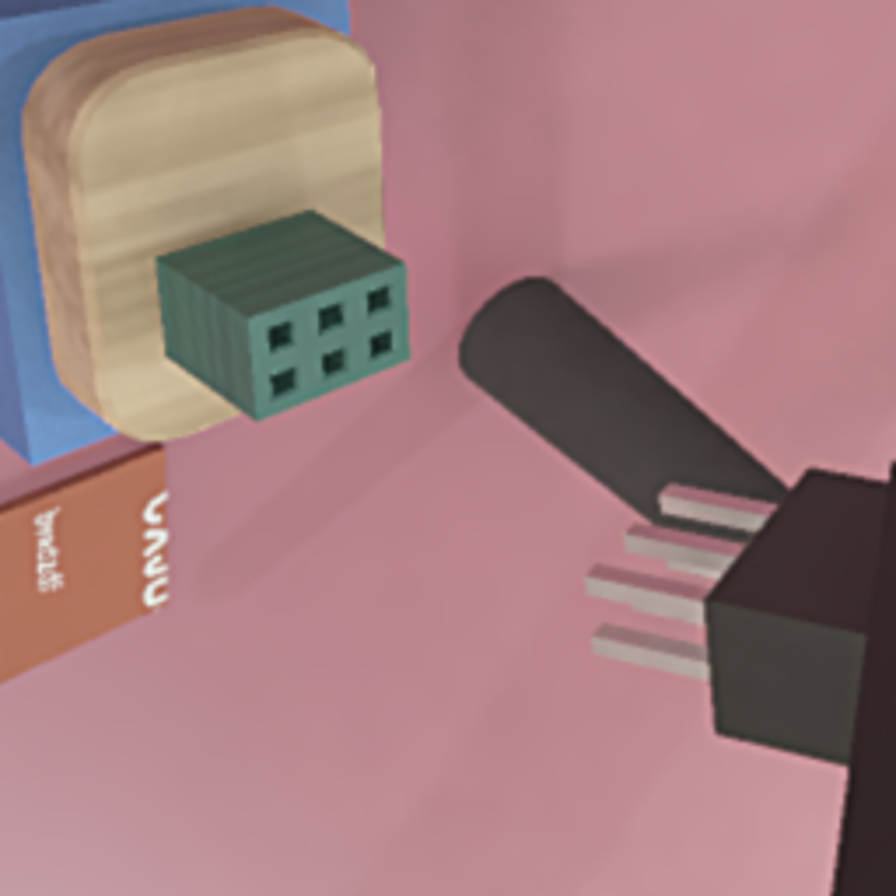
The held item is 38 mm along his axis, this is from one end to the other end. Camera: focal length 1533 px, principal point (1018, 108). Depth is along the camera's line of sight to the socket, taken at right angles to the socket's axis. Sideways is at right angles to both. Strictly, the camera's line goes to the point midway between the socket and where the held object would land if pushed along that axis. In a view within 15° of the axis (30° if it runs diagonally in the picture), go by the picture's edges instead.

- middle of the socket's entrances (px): (334, 340)
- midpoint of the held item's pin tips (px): (633, 565)
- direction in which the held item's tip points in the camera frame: [-0.95, -0.11, 0.29]
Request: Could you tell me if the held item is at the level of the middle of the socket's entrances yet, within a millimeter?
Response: no
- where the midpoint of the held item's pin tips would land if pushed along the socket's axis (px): (245, 311)
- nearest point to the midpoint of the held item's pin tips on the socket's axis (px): (713, 582)
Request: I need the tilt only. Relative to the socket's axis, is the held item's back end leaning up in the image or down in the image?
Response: up
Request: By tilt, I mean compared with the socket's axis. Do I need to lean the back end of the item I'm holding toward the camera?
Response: Yes.
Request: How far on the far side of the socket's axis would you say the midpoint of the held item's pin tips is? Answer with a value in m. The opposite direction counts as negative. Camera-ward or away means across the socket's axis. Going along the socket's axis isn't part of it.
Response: -0.010
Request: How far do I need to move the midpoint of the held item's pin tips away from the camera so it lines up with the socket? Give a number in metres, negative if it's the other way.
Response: +0.010
